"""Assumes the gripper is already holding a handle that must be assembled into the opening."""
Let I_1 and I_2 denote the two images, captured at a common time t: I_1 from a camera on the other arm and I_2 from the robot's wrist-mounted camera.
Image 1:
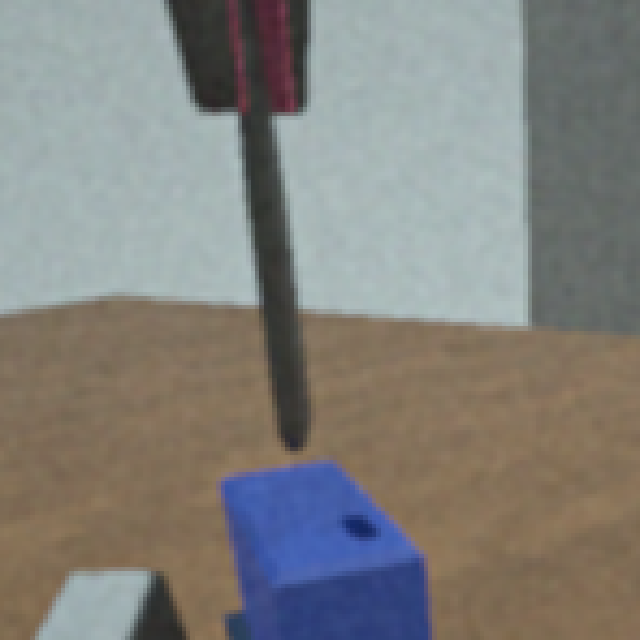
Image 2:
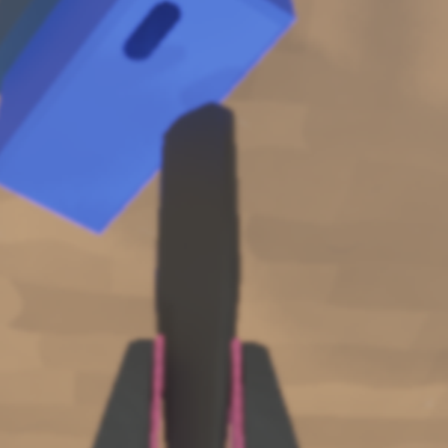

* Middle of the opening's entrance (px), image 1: (359,527)
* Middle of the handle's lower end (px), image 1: (297,447)
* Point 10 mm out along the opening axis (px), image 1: (353,477)
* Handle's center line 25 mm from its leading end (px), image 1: (279,301)
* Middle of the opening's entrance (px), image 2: (151,31)
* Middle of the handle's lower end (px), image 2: (198,113)
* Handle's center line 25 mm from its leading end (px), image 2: (197,212)
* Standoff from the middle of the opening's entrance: 17.4 mm
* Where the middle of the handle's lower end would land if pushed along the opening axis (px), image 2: (195,56)
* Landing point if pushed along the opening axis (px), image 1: (311,536)
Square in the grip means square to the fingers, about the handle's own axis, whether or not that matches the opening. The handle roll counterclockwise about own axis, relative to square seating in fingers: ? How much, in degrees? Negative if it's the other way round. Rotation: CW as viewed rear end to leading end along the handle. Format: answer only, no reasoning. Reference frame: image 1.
32
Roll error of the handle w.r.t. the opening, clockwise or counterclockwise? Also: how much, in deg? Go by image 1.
25° clockwise
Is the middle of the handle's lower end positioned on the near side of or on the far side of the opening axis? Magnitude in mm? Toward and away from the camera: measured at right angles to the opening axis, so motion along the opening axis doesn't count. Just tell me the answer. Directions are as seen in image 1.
2.1 mm to the near side
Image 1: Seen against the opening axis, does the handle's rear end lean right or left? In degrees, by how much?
1° right
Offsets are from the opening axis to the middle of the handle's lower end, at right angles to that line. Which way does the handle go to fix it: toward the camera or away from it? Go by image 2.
Toward the camera, 5.5 mm.
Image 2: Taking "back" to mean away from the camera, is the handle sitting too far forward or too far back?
too far back
